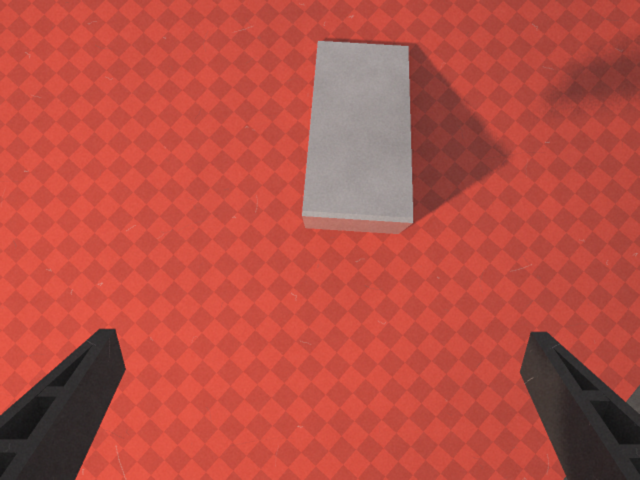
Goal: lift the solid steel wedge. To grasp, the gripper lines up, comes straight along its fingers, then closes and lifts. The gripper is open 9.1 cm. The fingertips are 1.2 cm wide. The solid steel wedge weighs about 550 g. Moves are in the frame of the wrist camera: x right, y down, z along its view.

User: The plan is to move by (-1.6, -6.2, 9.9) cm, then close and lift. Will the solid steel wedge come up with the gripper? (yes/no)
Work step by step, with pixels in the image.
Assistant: Open fingertips: (178, 154) and (389, 155)
Their height above the table: 1.1 cm
Way in: a finger hits the solid steel wedge at (396, 193).
Answer: no
